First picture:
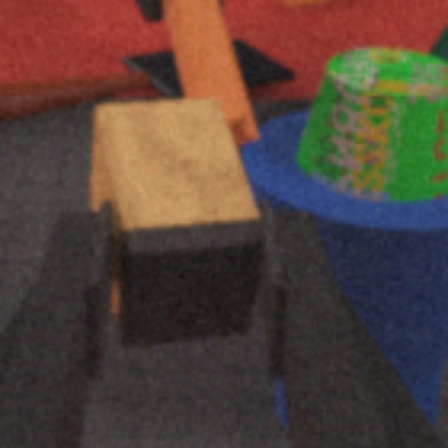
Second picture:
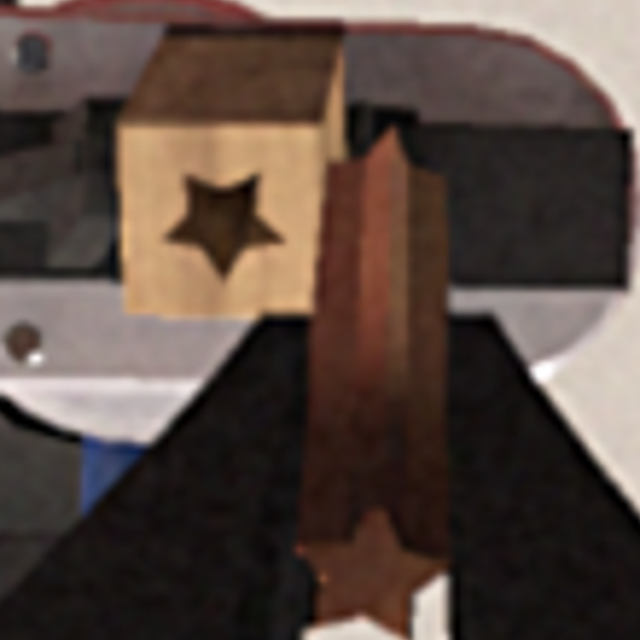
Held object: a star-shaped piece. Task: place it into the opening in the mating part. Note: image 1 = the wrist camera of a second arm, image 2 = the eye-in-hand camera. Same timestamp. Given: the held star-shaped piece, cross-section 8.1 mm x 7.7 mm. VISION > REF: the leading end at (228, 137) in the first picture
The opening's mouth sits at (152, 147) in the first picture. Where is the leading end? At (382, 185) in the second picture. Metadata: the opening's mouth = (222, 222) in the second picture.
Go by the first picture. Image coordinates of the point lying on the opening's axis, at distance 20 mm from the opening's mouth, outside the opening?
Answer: (125, 48)
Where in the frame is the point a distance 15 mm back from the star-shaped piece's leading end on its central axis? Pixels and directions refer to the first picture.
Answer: (209, 66)
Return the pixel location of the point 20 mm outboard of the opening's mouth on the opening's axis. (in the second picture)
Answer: (183, 340)
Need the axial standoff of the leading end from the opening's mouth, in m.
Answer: 0.0071
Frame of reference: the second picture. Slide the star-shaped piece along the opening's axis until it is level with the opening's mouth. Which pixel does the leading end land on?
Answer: (387, 150)
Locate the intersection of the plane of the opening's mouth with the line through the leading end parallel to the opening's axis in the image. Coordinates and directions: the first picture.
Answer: (241, 174)
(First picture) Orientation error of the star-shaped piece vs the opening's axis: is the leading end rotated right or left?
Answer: Left
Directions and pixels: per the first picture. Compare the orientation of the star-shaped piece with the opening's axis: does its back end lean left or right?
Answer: Right
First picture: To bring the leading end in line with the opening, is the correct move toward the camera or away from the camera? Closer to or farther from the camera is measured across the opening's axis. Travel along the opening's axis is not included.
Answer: Toward
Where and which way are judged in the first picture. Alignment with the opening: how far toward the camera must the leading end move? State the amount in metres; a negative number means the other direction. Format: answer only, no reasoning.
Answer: 0.0090
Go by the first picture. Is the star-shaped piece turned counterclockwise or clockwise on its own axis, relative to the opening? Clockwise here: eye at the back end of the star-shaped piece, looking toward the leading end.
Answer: Counterclockwise
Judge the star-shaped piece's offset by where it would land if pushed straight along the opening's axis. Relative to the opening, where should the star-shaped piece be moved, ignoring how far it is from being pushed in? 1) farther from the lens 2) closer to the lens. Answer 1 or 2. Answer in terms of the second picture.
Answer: 1
